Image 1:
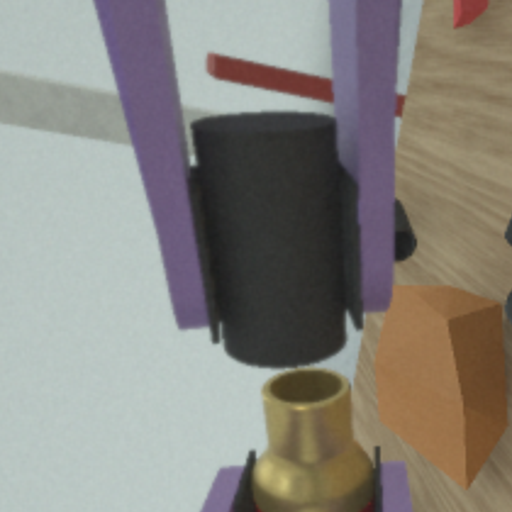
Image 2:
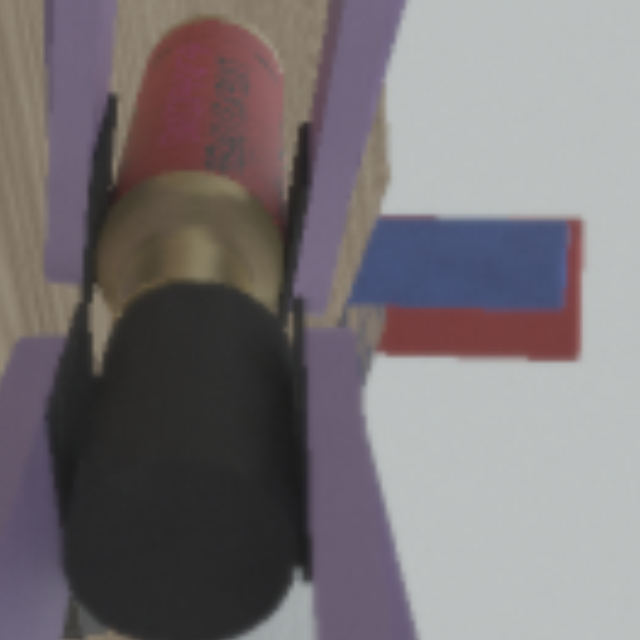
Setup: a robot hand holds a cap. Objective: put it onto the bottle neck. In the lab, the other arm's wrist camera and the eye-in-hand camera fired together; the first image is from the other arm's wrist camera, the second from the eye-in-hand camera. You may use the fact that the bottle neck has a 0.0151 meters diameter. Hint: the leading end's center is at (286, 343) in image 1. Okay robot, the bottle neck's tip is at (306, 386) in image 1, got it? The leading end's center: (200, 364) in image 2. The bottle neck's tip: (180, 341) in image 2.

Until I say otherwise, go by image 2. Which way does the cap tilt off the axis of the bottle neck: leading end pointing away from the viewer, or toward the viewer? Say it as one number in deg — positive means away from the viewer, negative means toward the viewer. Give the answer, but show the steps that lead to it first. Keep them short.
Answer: Leading end at (200, 364)
30 mm back along its center line: (181, 544)
If it were straight, that would be at (181, 544)
The difference has a component of 0.0 px toward the viewer
At about 9.77 px/mm, that's 0.0 / 9.77 = 0.0 mm
Its rear end leans asin(0.0 / 30) = 0° that way
Answer: 0

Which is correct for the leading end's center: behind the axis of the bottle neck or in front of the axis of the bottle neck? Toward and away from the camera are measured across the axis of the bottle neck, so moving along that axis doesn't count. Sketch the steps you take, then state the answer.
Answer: Image 2: leading end at (200, 364), bottle neck at (180, 341)
Image 1: leading end at (286, 343), bottle neck at (306, 386)
Let g be the gap along the axis, d the offset away from image 2's camera, and s the offset to the right in image 2
s ≈ 2.3 mm
In image 2 it looks 2.1 mm out along the axis: 0.48 g + 0.88 d - 0.01 s = 2.1
In image 1 it looks 7.0 mm out along the axis: 0.89 g + 0.45 d + 0.04 s = 7.0
Solving: g = 9.0 mm, d = -2.5 mm
Answer: in front
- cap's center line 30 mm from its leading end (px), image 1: (265, 136)
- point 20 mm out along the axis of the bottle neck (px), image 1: (296, 268)
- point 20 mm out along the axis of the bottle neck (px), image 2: (166, 442)
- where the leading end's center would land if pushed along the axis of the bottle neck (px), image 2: (204, 323)
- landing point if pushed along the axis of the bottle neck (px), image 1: (291, 393)

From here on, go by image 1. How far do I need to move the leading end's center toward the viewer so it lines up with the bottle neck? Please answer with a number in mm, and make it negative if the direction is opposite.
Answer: -2.3

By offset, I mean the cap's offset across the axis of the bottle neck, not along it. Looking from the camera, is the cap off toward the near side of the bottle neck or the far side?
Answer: Near side
